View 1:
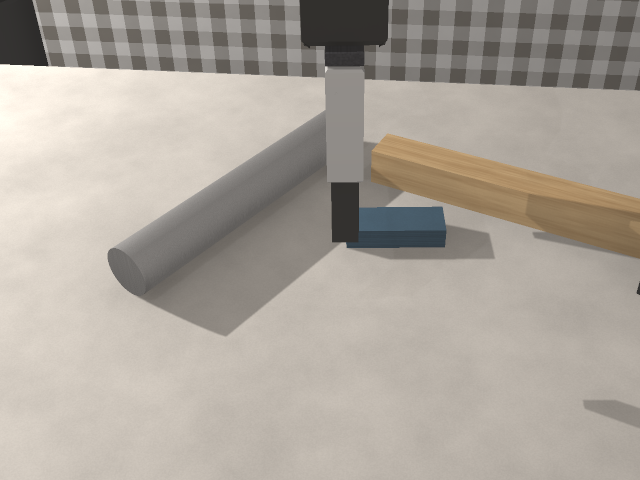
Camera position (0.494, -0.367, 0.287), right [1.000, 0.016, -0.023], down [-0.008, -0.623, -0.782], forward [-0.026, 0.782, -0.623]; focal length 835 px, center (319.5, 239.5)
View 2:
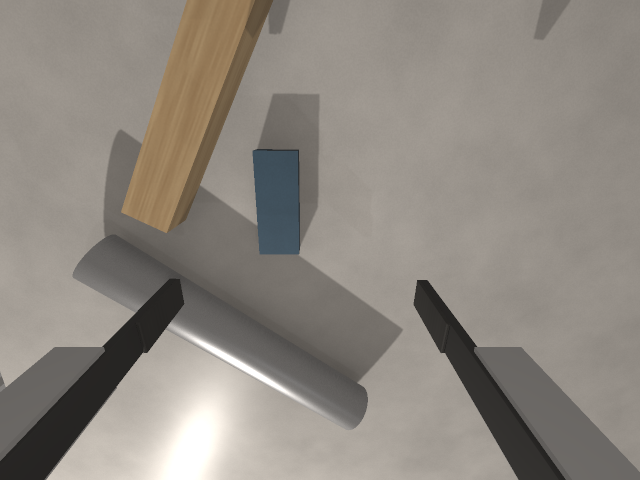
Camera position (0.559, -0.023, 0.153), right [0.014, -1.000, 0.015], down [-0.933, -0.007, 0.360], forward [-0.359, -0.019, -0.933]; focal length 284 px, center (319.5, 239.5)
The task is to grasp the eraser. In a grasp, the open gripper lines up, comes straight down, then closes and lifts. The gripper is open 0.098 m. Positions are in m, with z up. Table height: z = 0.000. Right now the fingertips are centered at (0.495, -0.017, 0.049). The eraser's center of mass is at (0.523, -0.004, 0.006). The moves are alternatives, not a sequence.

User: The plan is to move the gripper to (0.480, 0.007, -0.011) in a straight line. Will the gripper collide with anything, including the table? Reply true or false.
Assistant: true

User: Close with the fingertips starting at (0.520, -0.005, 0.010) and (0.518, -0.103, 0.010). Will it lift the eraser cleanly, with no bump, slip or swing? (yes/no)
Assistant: no

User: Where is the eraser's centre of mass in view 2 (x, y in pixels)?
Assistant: (278, 203)

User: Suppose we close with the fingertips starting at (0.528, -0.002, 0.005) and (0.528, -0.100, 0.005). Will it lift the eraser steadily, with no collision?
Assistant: No

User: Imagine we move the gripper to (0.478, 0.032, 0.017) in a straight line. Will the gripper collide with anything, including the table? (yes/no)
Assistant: yes

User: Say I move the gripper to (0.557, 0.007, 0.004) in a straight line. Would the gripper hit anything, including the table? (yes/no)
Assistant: yes
